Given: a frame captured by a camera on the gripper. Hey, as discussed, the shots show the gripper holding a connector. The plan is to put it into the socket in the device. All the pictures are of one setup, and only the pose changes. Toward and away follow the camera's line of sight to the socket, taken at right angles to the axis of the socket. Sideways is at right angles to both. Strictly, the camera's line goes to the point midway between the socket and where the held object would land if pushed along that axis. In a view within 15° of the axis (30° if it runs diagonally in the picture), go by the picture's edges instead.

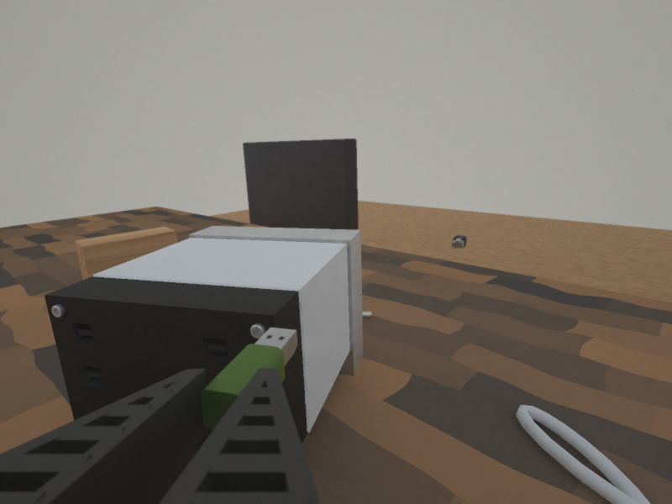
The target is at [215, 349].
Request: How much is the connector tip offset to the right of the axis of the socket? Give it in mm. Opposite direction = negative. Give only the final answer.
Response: 13

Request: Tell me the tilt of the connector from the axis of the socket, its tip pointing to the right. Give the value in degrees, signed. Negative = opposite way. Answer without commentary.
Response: 0

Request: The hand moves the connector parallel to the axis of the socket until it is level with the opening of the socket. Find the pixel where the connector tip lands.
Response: [292, 330]

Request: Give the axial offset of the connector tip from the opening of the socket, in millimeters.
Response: 6 mm

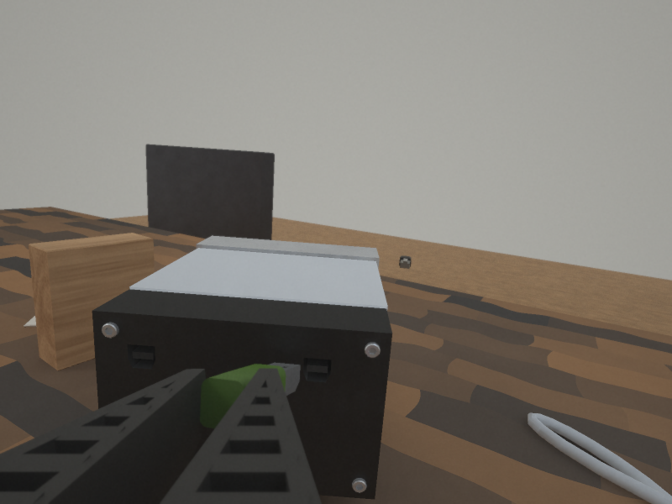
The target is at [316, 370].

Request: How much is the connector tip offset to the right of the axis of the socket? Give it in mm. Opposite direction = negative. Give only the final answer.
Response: -8

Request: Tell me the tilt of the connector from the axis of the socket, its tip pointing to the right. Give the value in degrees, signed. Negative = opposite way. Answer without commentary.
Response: 20

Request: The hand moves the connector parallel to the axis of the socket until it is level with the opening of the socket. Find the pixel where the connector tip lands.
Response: [290, 364]

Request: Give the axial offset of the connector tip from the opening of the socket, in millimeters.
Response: 7 mm

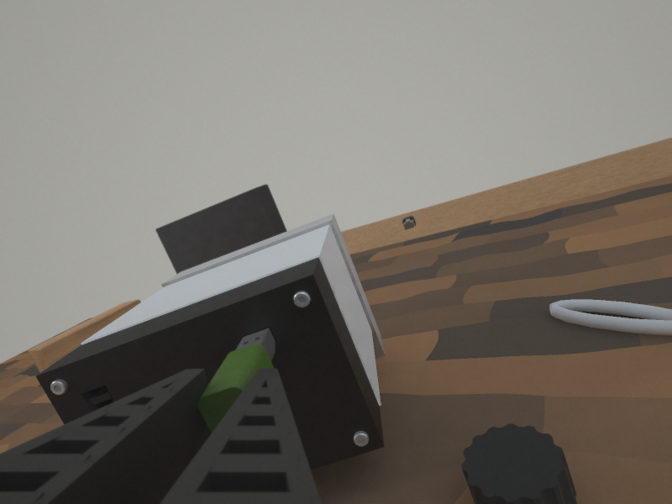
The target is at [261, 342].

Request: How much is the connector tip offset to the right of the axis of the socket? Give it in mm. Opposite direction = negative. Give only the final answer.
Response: 0

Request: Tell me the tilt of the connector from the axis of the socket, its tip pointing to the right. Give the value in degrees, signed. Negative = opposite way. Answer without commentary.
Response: 0

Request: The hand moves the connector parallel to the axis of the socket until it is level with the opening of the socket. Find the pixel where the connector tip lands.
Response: [261, 342]

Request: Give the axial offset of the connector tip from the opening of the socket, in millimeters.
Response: 0 mm

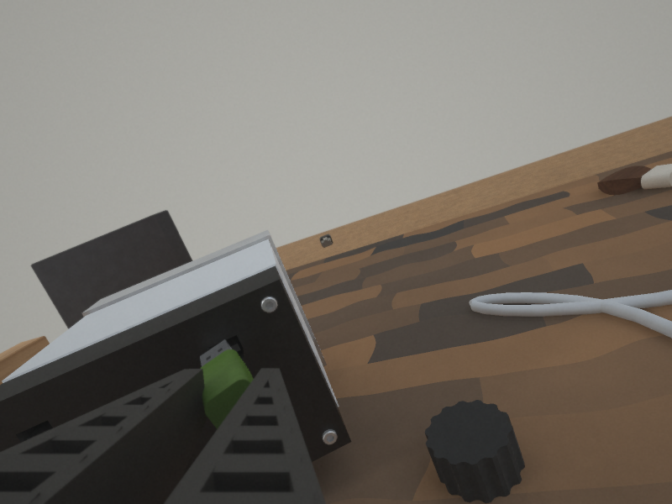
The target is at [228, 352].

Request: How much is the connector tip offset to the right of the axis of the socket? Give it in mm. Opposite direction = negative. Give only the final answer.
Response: -2

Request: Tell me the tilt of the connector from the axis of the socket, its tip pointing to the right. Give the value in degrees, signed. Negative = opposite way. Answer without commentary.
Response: -9

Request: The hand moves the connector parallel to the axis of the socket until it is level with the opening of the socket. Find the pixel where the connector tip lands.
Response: [219, 356]

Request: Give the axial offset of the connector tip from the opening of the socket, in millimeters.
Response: 1 mm

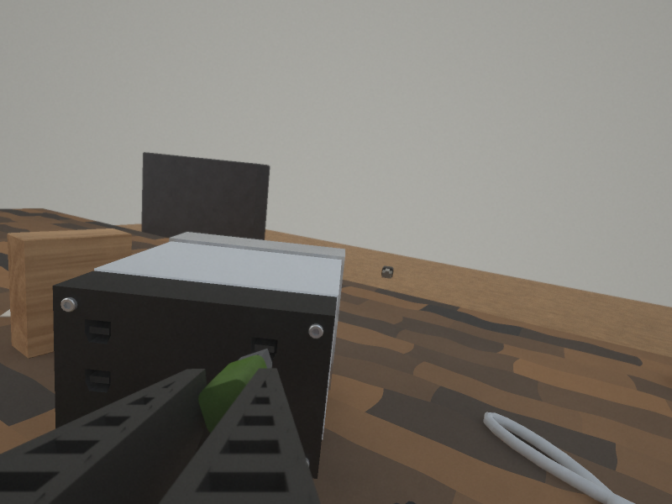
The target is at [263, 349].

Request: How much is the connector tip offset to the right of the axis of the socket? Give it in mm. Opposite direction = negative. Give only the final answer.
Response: 1

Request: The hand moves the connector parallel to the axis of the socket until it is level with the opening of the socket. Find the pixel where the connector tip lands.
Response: [267, 346]

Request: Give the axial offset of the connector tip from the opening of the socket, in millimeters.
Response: 13 mm

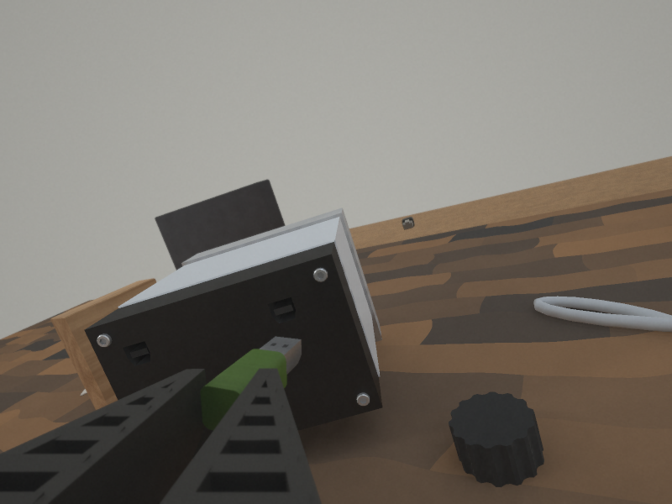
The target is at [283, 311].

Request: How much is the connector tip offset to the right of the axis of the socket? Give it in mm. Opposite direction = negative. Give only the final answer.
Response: 6

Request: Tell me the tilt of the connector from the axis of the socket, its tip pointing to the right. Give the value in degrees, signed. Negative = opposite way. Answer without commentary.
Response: 17

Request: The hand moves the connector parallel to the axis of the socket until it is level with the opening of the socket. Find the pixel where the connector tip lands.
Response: [298, 321]

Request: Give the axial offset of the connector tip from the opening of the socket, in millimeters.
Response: 21 mm

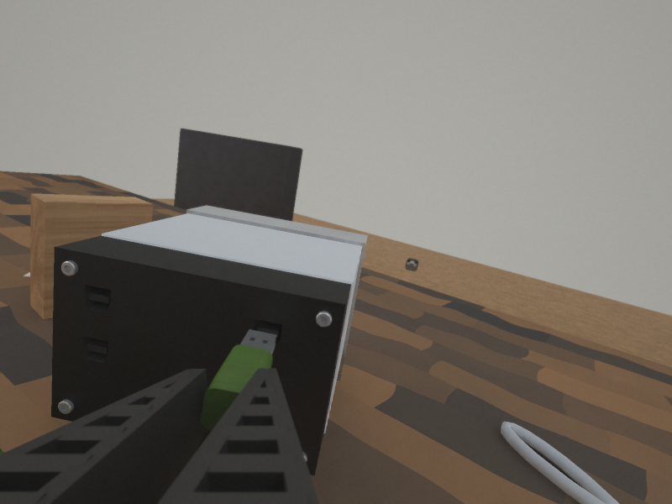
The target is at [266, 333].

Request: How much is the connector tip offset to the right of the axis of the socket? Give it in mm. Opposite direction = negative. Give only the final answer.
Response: -1

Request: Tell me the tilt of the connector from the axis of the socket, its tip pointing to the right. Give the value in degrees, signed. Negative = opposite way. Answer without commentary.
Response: -4

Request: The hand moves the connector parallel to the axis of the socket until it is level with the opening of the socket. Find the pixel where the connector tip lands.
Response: [265, 337]

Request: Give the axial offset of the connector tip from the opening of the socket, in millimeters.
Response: 4 mm

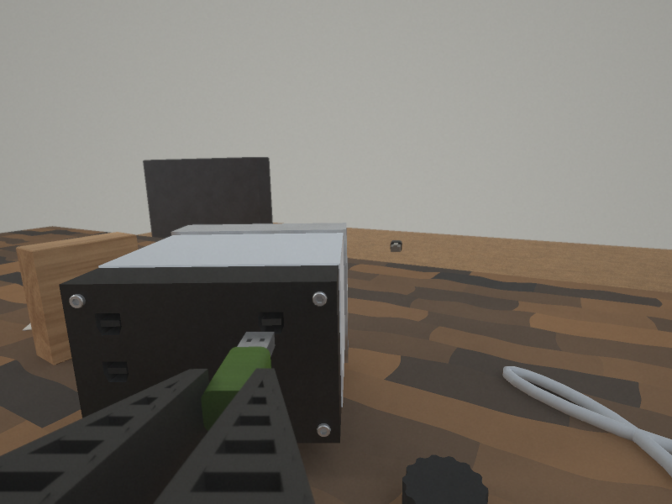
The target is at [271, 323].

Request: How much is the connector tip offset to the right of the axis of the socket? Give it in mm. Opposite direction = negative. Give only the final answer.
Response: 0

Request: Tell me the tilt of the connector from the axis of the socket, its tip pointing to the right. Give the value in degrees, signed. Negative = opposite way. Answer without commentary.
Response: 0

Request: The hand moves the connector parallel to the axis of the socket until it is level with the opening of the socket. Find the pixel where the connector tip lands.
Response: [271, 323]

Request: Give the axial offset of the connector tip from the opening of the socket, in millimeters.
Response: 15 mm
